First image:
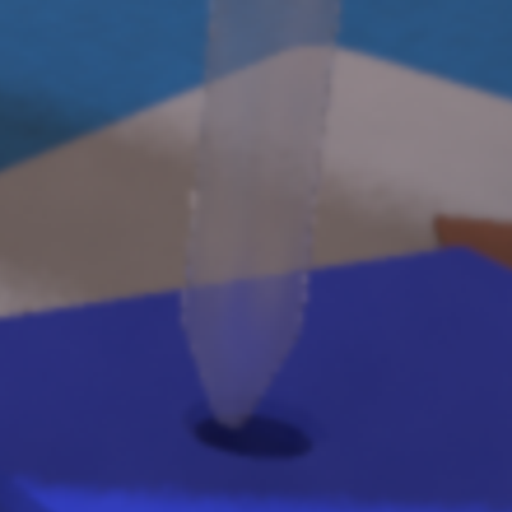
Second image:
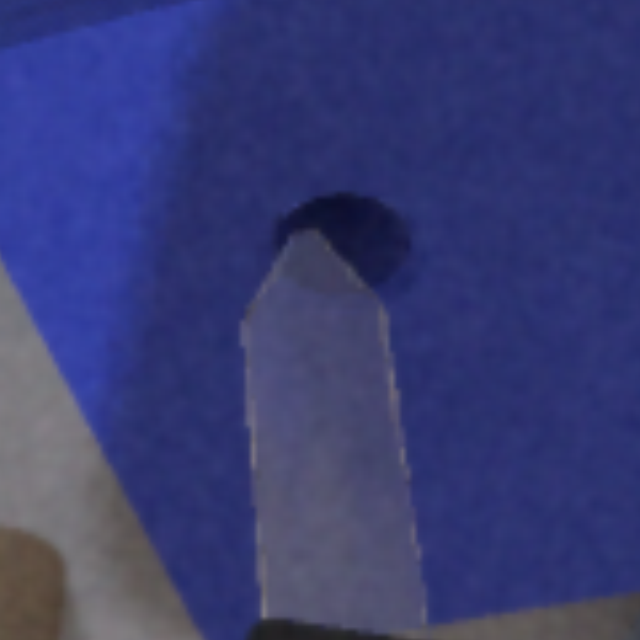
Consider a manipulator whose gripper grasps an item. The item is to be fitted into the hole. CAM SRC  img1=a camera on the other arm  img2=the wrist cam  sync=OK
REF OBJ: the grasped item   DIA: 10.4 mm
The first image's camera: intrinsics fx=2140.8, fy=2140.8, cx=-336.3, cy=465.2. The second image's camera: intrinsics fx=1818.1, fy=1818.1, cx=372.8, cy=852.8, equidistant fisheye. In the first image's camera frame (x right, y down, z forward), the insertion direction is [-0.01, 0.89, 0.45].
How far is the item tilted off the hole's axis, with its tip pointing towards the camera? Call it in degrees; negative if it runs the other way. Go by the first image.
1
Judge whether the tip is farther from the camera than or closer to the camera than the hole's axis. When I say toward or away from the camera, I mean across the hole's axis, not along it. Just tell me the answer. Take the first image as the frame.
closer
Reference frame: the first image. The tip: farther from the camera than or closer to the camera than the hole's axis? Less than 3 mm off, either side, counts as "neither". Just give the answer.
closer
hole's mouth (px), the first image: [254, 427]
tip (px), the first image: [230, 419]
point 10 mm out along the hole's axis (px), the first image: [268, 328]
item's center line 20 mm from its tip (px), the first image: [253, 211]
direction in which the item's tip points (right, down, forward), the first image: [0.01, 0.91, 0.42]
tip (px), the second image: [306, 242]
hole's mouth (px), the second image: [341, 256]
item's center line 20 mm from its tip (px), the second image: [325, 433]
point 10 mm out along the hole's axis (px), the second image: [347, 346]
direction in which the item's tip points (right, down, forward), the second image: [-0.09, -0.87, 0.49]
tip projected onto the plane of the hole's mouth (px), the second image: [305, 222]
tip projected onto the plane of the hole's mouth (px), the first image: [227, 442]
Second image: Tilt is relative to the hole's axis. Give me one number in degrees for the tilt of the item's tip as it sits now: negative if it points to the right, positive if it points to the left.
+2°
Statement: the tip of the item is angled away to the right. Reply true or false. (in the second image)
false
